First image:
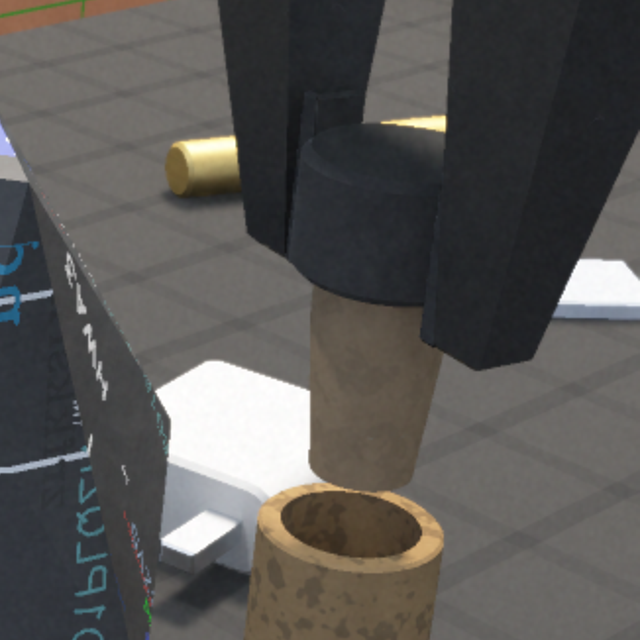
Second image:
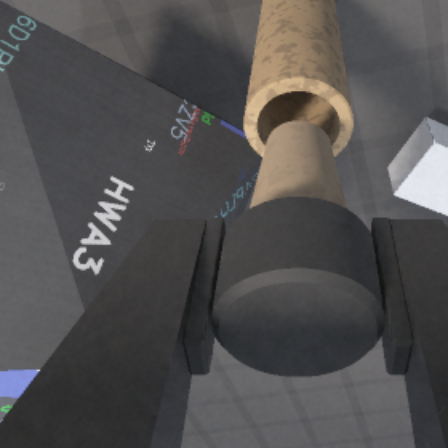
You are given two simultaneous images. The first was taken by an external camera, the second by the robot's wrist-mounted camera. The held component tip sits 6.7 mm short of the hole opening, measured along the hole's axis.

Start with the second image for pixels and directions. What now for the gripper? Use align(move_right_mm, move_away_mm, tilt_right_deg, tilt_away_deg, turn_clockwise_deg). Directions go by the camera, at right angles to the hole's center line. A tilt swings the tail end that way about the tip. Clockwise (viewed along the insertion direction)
align(0.0, 0.3, 0, 0, 0)
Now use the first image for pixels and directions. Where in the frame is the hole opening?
(350,523)
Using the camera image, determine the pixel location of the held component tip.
(360,468)
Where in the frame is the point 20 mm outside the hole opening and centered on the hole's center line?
(373,355)
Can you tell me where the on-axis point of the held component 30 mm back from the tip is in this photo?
(394,206)
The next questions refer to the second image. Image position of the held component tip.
(298,147)
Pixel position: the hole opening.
(298,126)
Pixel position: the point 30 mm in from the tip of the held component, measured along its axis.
(298,291)
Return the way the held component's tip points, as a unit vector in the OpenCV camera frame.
[0.00, -0.57, 0.82]
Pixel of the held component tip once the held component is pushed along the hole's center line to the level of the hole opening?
(298,125)
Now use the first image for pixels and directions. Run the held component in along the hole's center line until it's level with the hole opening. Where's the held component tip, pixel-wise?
(353,523)
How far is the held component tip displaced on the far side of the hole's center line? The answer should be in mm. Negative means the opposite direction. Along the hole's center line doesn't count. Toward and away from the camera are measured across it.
+0.2
